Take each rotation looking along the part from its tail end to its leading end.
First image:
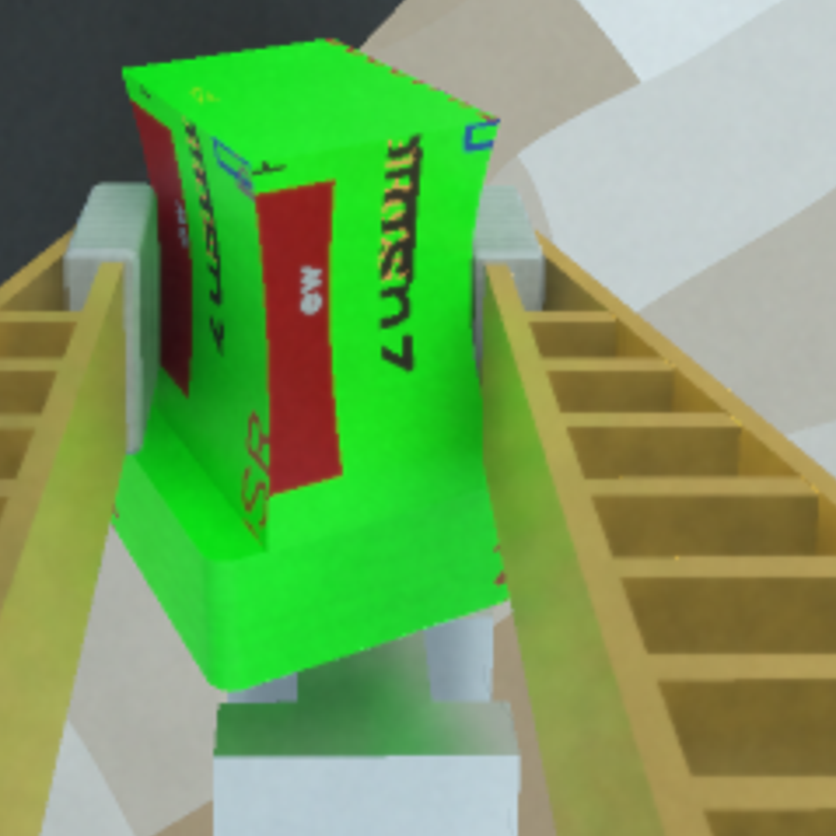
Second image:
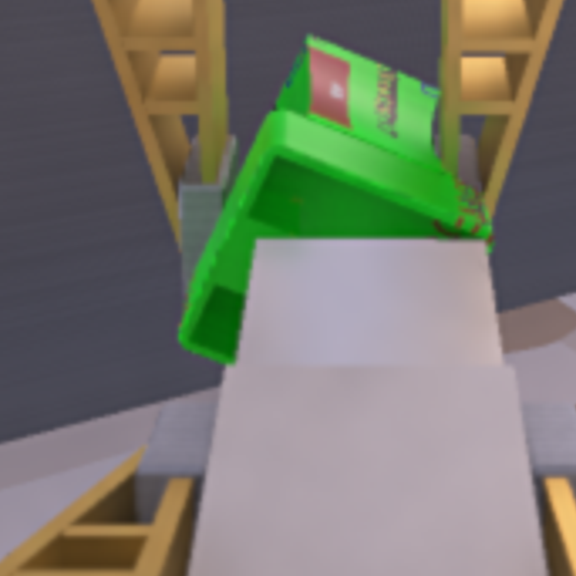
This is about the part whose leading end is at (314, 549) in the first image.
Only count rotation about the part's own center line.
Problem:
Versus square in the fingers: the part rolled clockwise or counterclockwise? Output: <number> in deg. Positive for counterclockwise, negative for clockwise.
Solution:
25
